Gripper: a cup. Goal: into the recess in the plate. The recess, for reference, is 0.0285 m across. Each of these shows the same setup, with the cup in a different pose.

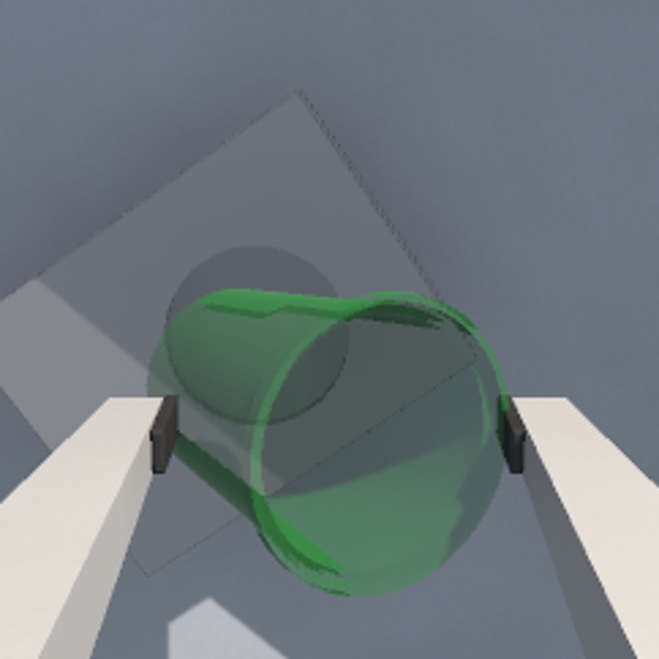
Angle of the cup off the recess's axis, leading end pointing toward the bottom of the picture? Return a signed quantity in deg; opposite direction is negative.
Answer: +1

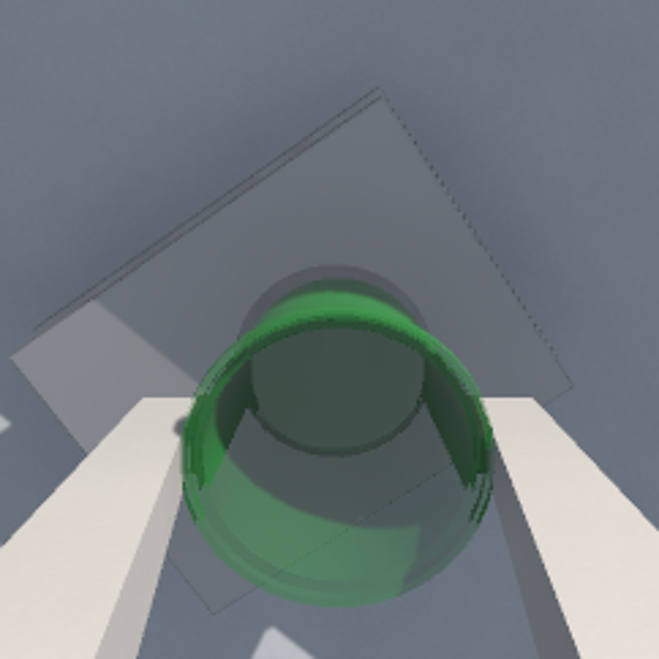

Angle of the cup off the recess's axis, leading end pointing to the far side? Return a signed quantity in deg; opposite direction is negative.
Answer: 0

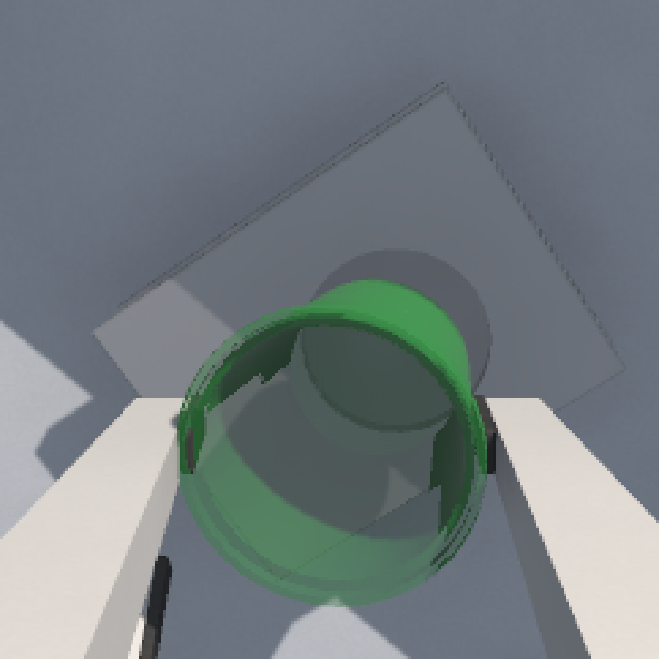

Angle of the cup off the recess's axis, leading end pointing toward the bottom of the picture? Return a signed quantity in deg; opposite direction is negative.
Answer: 0

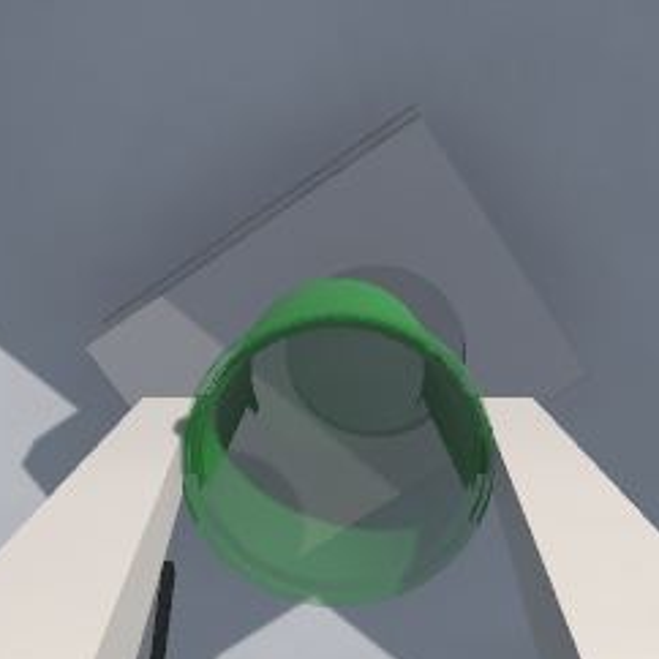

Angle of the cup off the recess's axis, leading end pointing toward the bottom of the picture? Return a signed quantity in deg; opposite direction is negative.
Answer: 0

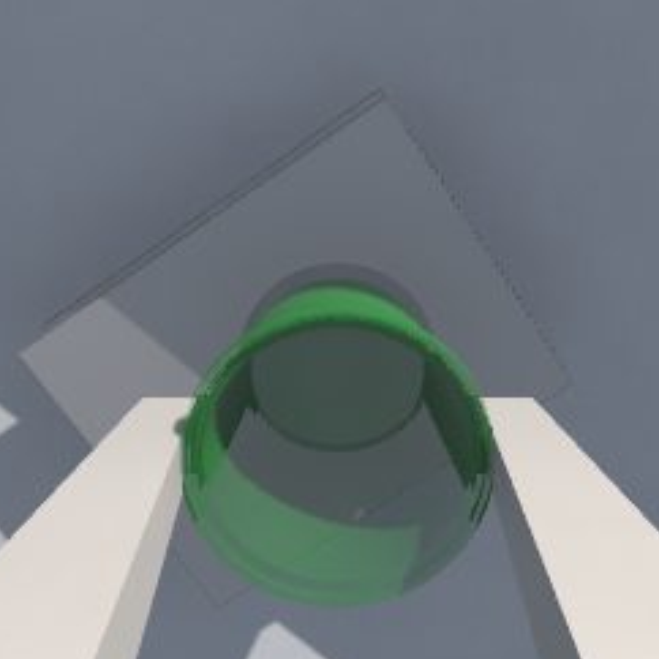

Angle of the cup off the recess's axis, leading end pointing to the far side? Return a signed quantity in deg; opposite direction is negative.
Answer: 0

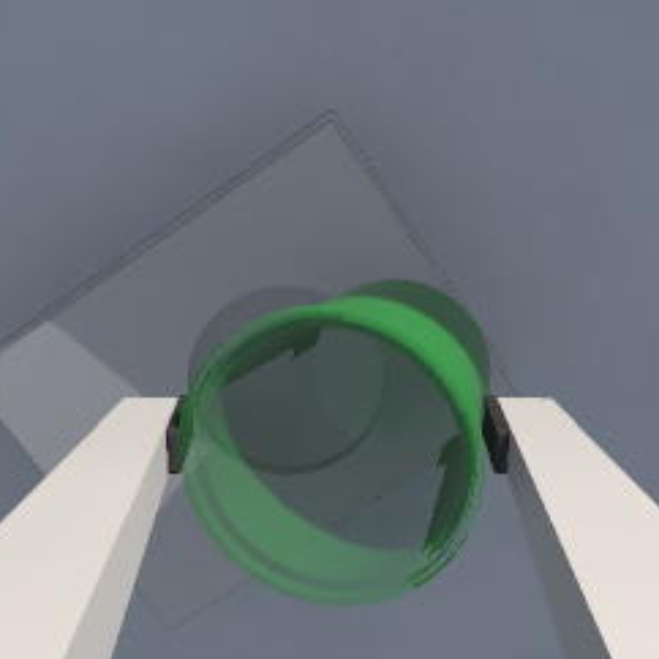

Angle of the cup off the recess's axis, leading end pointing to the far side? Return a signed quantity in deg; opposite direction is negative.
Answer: 0

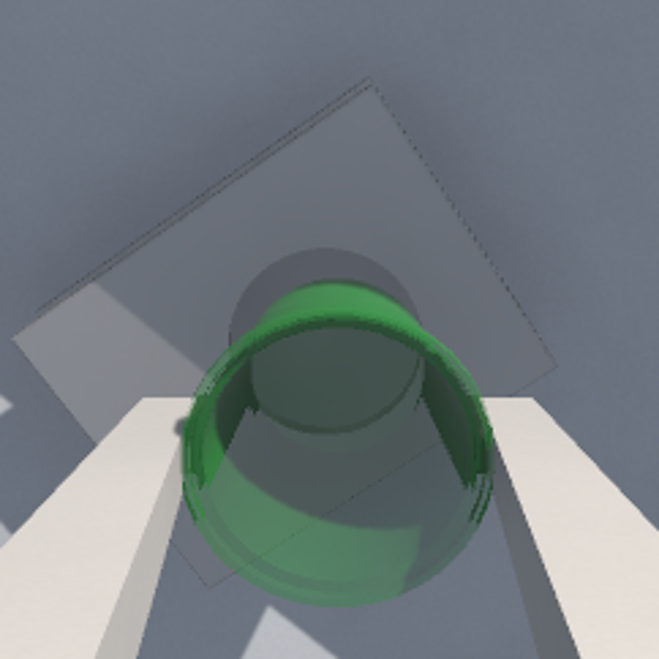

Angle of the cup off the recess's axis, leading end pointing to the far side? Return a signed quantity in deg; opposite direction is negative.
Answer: 0

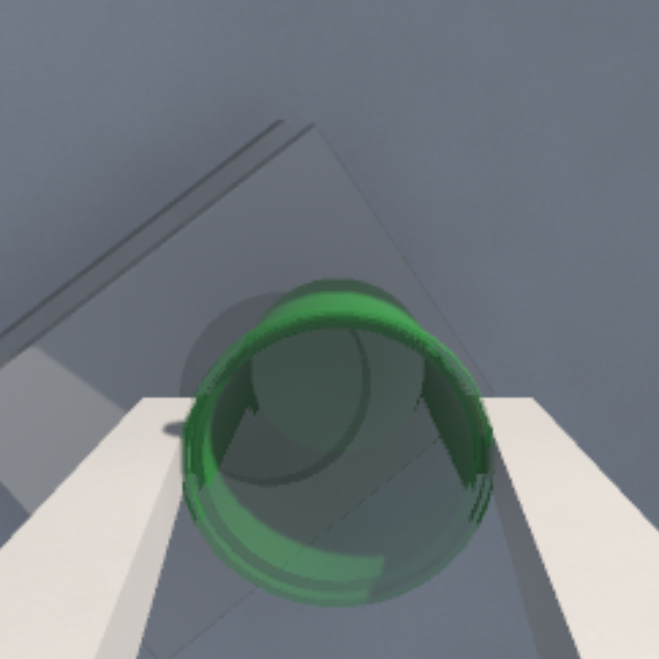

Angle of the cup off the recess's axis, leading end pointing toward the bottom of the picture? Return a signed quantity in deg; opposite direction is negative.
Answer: -3
